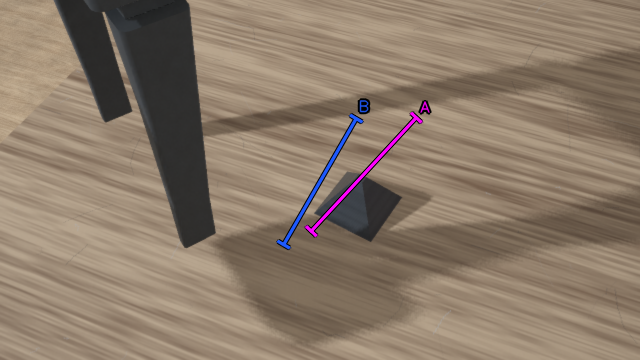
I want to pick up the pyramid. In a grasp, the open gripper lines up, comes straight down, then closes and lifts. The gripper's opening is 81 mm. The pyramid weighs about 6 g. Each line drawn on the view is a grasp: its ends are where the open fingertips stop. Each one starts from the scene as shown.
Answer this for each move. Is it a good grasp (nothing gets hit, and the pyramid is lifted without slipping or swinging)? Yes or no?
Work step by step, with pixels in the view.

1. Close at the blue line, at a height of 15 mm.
Open fingertips: (283, 244) and (356, 118)
Way in: clear.
Between the pads: nothing. They close 4 mm to the side of it.
Answer: No

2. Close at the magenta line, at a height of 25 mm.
Open fingertips: (311, 231) and (416, 117)
Way in: clear.
Between the pads: nothing. They close 5 mm short of it.
Answer: No
